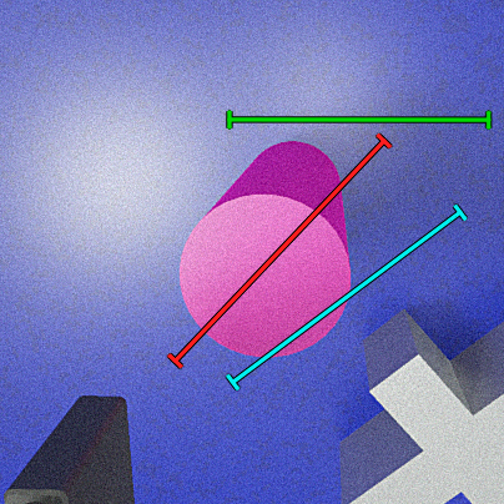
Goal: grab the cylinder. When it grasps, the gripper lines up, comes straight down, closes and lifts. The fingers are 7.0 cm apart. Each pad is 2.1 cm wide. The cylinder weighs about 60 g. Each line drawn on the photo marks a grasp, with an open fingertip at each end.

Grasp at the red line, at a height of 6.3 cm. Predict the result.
It's held firmly, and lifts cleanly.
